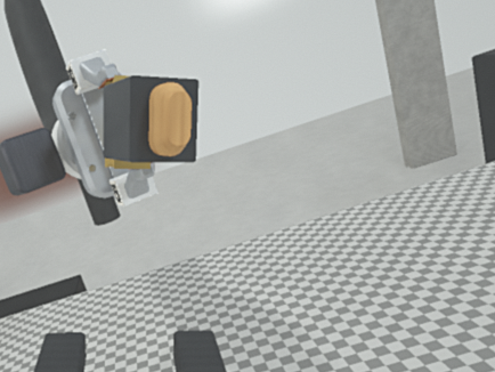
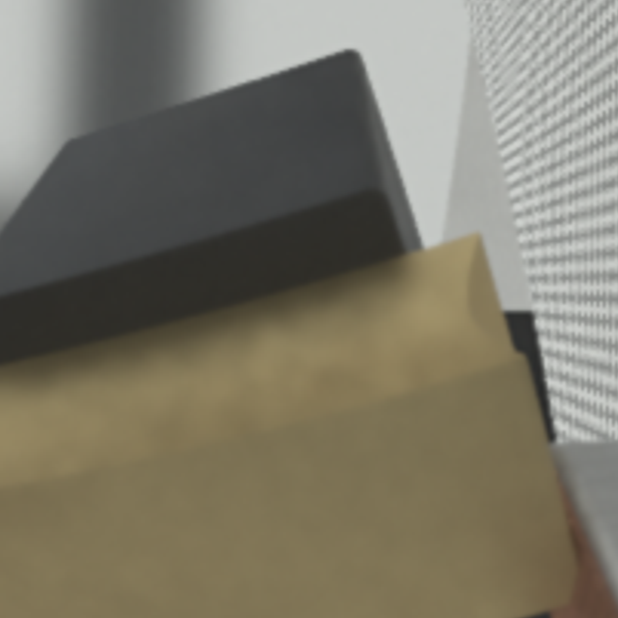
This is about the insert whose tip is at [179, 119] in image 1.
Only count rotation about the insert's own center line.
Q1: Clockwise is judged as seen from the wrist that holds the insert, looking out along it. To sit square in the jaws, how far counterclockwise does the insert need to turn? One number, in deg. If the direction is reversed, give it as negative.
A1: -20.2
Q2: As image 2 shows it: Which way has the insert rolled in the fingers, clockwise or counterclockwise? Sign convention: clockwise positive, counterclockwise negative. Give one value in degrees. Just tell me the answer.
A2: -20.2
